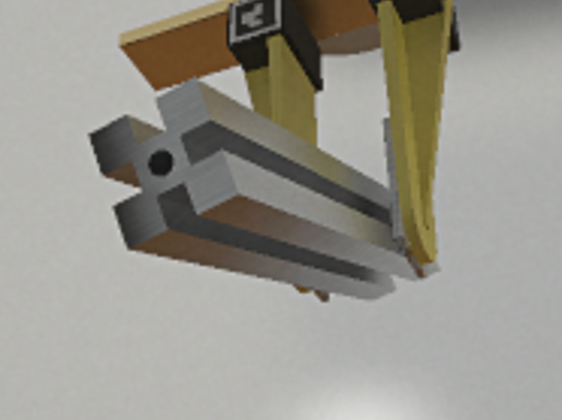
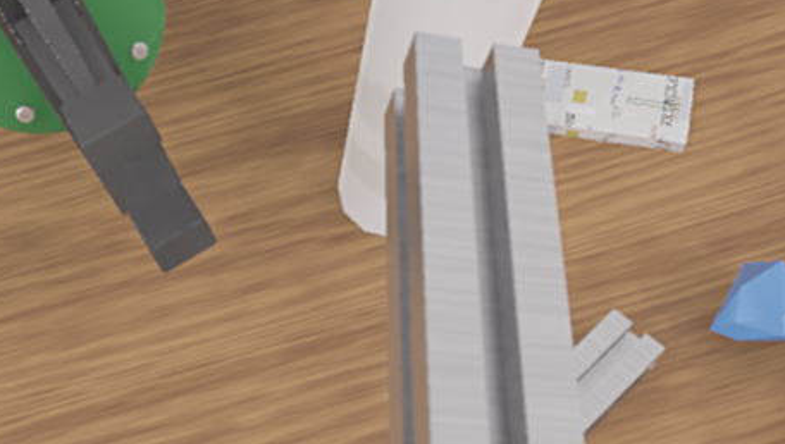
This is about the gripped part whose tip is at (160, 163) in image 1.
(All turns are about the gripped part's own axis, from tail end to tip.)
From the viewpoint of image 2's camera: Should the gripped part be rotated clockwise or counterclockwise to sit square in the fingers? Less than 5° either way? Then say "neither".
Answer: counterclockwise
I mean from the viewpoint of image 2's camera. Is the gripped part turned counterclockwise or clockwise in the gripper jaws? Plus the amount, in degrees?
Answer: 11° clockwise
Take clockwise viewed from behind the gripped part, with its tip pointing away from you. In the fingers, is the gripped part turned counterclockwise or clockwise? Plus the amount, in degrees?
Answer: 11° clockwise
